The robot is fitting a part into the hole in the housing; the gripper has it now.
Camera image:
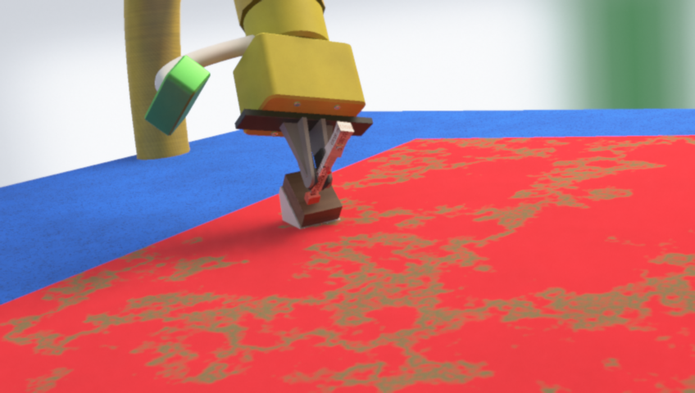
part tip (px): x=312, y=193
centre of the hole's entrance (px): x=313, y=194
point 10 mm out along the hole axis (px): x=315, y=185
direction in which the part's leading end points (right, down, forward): [-0.37, 0.69, 0.62]
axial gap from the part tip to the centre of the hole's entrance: 7 mm
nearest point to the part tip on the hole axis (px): x=314, y=188
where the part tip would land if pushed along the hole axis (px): x=311, y=199
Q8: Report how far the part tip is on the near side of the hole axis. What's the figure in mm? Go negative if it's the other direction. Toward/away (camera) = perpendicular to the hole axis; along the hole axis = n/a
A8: 5
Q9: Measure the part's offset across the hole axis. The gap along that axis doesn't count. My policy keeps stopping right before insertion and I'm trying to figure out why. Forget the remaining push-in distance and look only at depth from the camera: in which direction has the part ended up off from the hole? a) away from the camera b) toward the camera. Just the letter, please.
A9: b
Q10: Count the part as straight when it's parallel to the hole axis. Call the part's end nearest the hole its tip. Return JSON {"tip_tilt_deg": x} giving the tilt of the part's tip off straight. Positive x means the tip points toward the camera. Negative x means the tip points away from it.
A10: {"tip_tilt_deg": 10}
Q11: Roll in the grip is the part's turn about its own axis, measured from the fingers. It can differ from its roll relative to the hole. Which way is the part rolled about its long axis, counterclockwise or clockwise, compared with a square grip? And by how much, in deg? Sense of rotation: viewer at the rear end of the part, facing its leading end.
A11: Can't tell exactly from this view: somewhere between 49° clockwise and 5° counterclockwise. I'd look again from closer, or from another side.
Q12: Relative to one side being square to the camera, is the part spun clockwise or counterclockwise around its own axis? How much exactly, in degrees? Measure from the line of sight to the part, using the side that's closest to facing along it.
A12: Can't tell exactly from this view: probably between 2° clockwise and 52° counterclockwise. I'd look again from closer, or from another side.
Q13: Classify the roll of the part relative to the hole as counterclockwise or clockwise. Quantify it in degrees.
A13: Unclear from this view: somewhere between 22° clockwise and 33° counterclockwise. A closer look or another angle would help.
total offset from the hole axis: 5 mm
